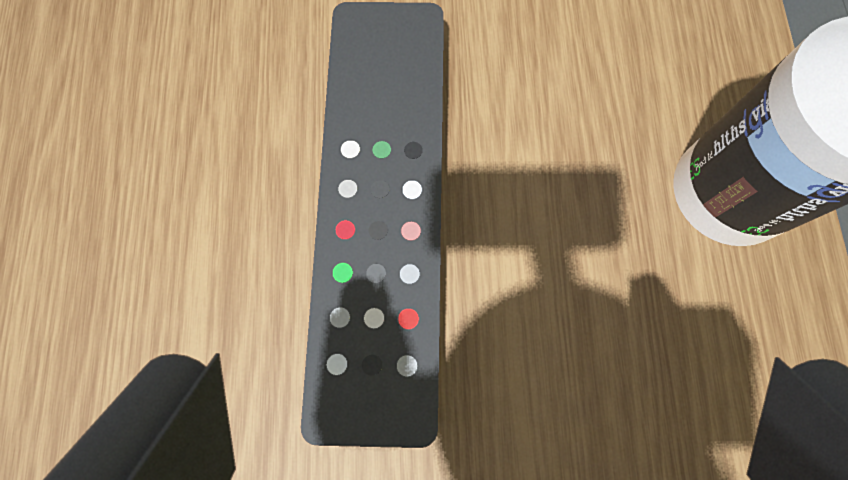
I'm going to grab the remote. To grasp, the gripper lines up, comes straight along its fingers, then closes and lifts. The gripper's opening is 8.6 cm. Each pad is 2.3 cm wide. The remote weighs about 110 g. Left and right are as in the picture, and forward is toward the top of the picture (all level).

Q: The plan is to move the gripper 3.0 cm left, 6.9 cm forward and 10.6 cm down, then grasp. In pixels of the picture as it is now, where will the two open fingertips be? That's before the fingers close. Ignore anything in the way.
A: [264, 214] and [490, 215]

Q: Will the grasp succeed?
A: Yes

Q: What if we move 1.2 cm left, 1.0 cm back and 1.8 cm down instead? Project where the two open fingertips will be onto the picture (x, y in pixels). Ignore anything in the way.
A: [195, 462] and [650, 467]

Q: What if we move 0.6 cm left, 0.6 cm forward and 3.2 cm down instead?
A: [256, 380] and [645, 383]
